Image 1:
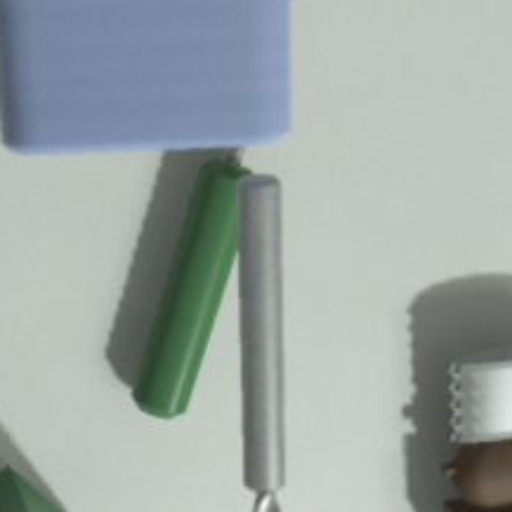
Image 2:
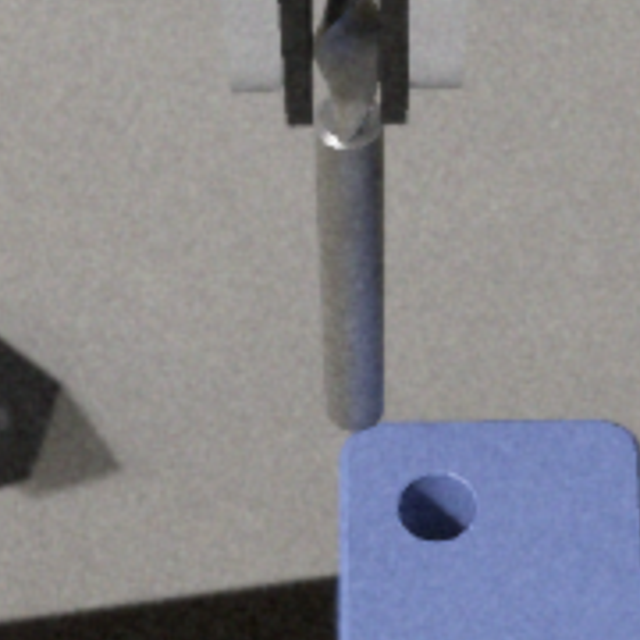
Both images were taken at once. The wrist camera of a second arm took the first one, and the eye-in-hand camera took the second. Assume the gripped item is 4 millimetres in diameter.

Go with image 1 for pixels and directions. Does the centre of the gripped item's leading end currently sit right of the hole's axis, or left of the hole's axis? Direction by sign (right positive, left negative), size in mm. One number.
5.4
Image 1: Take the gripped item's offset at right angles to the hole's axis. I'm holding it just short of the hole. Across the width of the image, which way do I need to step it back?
To the left.
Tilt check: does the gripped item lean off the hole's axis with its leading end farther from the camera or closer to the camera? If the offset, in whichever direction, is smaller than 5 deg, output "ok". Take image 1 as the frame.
ok
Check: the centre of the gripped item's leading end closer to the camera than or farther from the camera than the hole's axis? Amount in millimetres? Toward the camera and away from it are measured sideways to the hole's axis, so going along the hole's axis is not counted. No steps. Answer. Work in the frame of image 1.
farther, 3.4 mm
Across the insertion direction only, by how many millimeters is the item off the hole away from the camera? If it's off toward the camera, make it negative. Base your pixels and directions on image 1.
+3.4 mm
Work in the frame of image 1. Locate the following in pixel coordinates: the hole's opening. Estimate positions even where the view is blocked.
(192, 102)
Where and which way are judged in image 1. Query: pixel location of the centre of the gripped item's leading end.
(258, 177)
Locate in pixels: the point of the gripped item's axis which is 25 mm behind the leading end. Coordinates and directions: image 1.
(263, 444)
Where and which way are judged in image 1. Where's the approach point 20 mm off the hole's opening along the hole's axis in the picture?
(201, 331)
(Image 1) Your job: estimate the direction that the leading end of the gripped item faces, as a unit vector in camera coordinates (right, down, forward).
[-0.04, -0.92, -0.39]
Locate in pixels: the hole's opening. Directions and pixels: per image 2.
(437, 506)
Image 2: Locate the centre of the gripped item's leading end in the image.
(354, 409)
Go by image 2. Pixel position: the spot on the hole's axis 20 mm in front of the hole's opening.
(443, 337)
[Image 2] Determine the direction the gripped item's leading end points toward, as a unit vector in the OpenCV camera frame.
[0.01, 0.38, 0.93]
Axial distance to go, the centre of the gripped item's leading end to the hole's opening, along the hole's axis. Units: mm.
7.2 mm
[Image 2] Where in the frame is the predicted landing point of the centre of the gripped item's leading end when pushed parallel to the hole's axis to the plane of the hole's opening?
(356, 466)
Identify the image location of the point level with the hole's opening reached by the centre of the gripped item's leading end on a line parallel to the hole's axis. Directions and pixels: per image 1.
(256, 93)
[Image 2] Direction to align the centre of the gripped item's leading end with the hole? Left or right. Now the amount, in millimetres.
right, 5.6 mm
